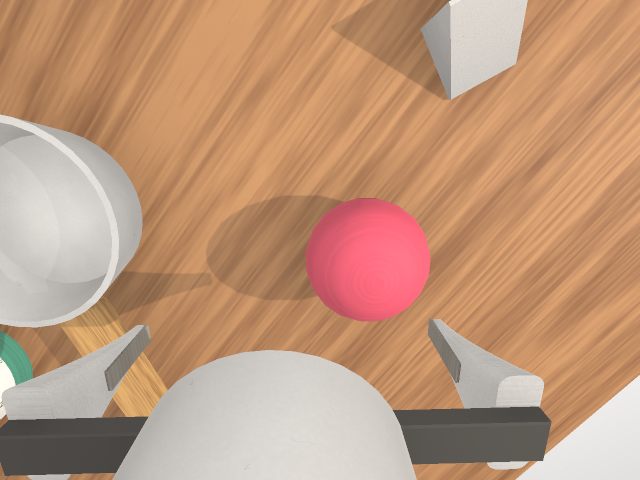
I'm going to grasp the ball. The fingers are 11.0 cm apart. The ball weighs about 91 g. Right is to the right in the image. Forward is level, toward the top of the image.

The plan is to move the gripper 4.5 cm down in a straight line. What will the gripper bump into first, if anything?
The ball
